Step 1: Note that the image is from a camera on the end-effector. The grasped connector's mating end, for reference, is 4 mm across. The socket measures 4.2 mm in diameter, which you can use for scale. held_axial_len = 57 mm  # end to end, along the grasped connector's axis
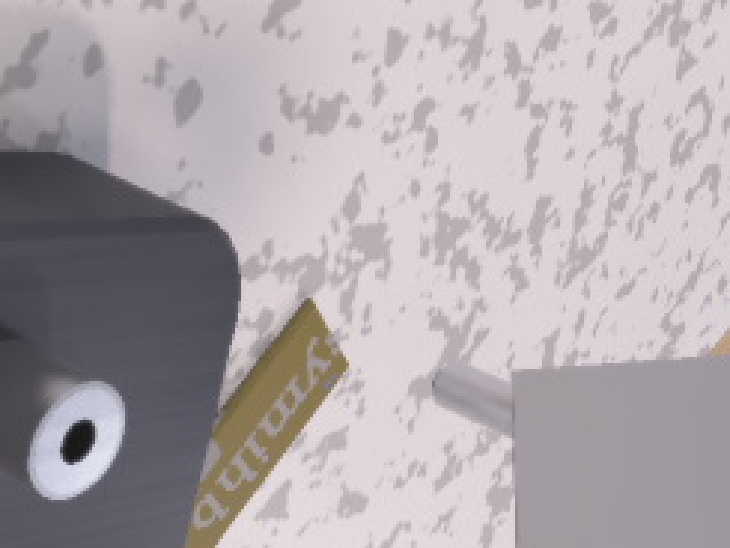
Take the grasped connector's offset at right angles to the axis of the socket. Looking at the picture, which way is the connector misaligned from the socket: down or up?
Up
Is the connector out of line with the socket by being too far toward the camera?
No
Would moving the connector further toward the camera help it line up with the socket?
Yes
